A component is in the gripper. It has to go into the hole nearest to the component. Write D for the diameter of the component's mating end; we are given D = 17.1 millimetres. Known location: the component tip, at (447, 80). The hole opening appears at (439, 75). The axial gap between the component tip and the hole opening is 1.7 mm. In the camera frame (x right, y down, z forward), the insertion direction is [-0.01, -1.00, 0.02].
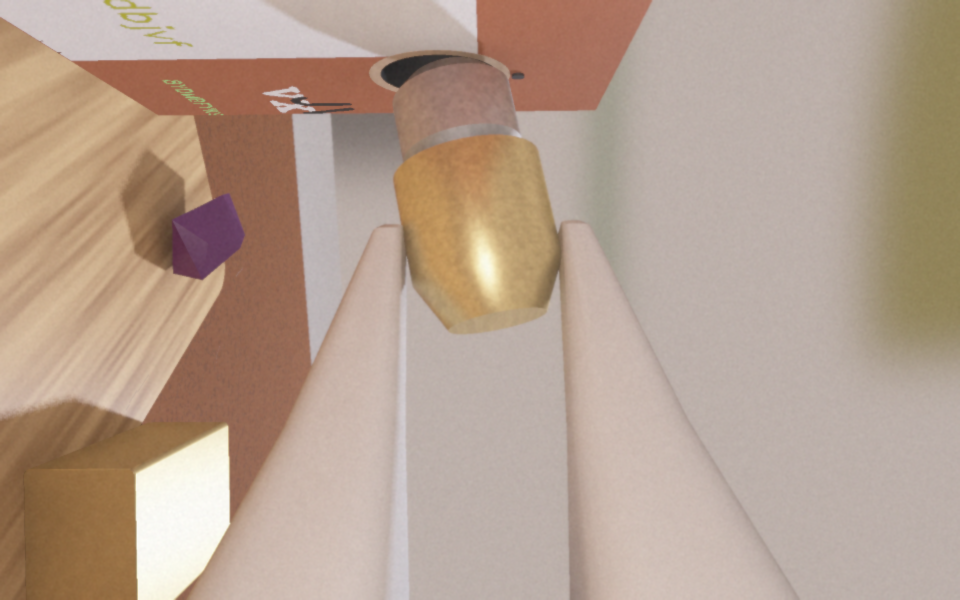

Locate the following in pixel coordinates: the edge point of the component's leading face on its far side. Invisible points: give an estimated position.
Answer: (449, 100)
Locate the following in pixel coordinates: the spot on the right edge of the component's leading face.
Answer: (488, 74)
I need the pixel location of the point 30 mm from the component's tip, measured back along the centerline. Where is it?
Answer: (488, 277)
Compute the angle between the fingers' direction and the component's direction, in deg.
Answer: 11°
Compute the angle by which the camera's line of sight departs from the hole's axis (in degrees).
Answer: 71°
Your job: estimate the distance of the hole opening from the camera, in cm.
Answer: 11.3 cm
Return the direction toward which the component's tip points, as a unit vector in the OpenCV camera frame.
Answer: [-0.19, -0.96, 0.21]
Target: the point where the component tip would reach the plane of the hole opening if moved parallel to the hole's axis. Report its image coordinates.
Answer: (447, 68)
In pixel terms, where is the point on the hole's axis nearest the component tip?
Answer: (440, 87)
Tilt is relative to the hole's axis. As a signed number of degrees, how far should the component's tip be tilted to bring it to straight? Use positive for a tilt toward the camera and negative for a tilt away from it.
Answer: +11°
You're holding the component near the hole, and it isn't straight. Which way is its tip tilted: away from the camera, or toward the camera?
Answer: away
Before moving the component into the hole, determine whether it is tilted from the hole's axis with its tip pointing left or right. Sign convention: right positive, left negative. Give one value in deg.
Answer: -10
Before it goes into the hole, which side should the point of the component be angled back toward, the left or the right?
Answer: It should be angled back toward the right.
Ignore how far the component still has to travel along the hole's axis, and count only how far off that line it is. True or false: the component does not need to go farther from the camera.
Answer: False
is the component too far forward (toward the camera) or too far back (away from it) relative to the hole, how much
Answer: too far forward, 3.1 mm
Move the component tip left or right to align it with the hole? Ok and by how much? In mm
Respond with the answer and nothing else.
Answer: left, 1.2 mm
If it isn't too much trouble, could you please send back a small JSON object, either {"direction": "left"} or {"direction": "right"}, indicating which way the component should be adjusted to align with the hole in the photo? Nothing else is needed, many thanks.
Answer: {"direction": "left"}
